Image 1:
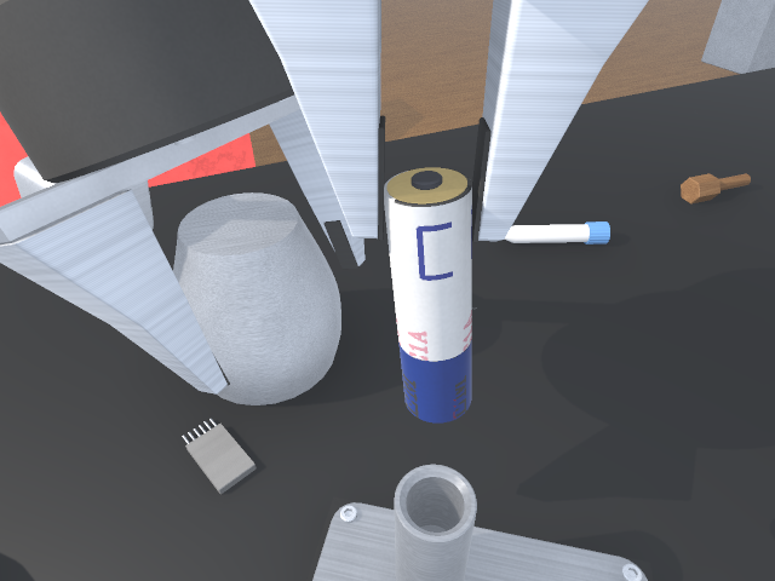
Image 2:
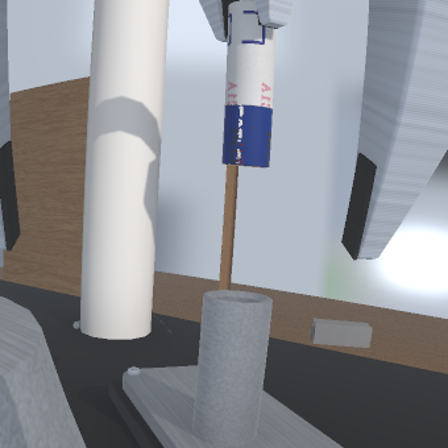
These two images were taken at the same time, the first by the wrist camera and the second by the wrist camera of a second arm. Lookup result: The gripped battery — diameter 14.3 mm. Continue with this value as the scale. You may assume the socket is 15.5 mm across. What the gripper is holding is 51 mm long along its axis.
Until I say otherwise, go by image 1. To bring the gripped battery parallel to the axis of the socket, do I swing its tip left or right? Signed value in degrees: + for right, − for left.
-5
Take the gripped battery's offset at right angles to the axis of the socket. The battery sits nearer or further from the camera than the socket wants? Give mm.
Further, 1.3 mm.
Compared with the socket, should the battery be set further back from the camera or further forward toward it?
Further forward
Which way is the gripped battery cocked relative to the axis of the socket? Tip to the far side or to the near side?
Near side
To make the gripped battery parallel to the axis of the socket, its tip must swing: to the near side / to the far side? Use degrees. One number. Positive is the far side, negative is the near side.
+3
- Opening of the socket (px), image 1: (435, 500)
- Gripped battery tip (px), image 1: (438, 398)
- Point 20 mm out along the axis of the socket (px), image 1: (438, 456)
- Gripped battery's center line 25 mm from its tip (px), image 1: (433, 307)
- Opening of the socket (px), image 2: (238, 296)
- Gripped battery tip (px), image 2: (245, 166)
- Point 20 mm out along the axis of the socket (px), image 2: (243, 231)
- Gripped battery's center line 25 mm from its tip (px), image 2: (249, 84)
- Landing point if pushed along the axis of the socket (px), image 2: (236, 297)
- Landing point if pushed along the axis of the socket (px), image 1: (431, 494)
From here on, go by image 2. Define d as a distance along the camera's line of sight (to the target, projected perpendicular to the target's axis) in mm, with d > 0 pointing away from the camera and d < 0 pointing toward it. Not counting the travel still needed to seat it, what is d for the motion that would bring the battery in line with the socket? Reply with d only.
1.7
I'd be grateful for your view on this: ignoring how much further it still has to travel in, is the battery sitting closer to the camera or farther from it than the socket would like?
closer
